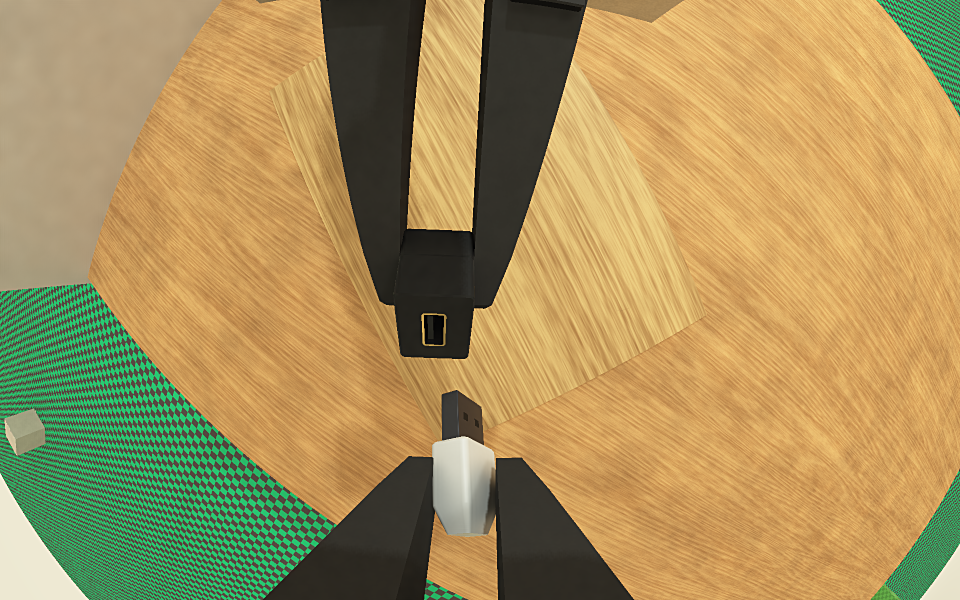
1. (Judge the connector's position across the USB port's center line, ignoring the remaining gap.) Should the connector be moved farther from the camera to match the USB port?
No

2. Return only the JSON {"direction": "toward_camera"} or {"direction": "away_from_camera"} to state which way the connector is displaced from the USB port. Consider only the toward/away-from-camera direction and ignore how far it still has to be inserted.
{"direction": "away_from_camera"}

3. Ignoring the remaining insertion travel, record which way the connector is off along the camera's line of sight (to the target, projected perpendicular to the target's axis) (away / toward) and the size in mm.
Away, 7.2 mm

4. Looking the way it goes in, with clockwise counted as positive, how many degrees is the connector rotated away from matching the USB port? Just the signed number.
-33

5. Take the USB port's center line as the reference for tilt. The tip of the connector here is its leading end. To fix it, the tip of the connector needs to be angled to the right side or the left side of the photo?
It needs to be angled to the right side.

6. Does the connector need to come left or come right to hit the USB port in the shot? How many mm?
Left, 7.3 mm

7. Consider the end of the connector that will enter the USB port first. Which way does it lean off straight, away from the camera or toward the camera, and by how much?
Toward the camera, 2°

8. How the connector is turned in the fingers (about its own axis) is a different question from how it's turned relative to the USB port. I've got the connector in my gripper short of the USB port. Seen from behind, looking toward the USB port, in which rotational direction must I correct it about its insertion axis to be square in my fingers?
Clockwise

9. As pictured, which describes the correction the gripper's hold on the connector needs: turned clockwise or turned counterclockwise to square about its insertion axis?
It needs to be turned clockwise.

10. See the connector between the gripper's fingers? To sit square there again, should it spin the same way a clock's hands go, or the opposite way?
It should spin the same way as a clock's hands, by 28°.
